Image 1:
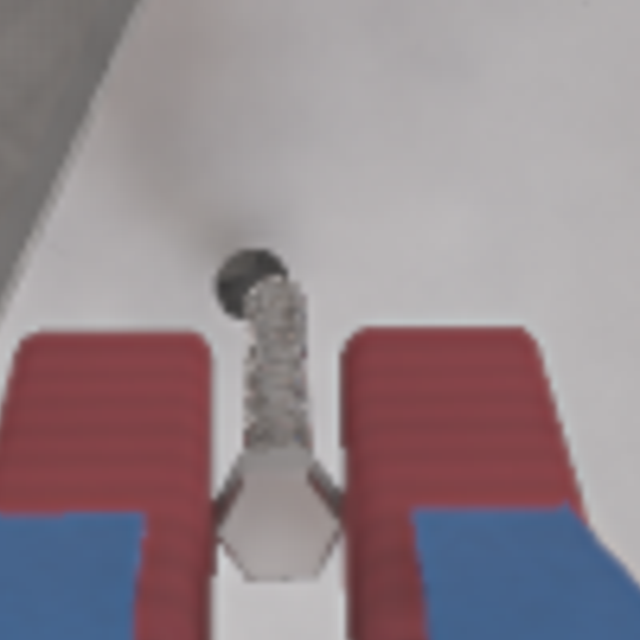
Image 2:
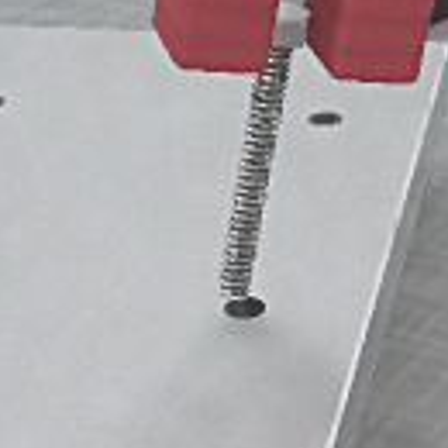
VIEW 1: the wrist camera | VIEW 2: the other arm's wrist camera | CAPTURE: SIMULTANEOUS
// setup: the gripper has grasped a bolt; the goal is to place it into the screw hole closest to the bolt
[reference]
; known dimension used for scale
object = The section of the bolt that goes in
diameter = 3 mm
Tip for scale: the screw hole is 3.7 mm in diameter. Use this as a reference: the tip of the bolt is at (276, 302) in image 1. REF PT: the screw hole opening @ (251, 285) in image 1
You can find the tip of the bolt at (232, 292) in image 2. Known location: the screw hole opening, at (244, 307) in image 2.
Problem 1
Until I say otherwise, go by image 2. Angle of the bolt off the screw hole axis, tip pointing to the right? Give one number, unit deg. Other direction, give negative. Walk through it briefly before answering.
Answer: Tip at (232, 292)
20 mm back along its center line: (270, 81)
If it were straight, that would be at (220, 83)
The difference has a component of 50.6 px to the right
At about 11.99 px/mm, that's 50.6 / 11.99 = 4.2 mm
Its tail end leans asin(4.2 / 20) = 12° that way, so its tip points to the left
Answer: -12

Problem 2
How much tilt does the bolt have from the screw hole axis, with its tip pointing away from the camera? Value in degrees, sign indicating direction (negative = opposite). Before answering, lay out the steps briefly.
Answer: If it were straight, the bolt would be seen about 60° from end-on
It's seen about 63° from end-on
Its tail end leans 63 - 60 = 3° further from the camera, so its tip points nearer to the camera
Answer: -3
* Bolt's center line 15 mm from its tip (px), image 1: (277, 419)
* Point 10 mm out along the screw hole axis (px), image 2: (239, 206)
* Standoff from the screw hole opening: 1.4 mm
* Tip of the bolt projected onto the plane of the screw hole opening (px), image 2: (233, 306)
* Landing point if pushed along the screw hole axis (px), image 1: (270, 293)
